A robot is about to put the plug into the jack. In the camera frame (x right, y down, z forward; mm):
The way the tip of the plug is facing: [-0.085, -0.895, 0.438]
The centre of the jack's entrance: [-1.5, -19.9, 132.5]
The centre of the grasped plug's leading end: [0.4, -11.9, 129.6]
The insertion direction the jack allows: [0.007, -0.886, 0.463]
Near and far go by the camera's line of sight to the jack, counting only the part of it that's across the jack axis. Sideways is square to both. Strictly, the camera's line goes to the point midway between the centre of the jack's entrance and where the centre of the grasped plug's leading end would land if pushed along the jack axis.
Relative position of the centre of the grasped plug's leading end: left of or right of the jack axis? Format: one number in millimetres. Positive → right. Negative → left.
2.0
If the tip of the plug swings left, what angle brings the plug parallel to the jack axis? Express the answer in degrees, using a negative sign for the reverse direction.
-5
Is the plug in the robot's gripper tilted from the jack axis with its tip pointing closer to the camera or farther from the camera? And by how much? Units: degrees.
closer, 1°
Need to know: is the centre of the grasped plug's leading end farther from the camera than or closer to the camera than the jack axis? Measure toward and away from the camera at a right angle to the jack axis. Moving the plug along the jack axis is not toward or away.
farther
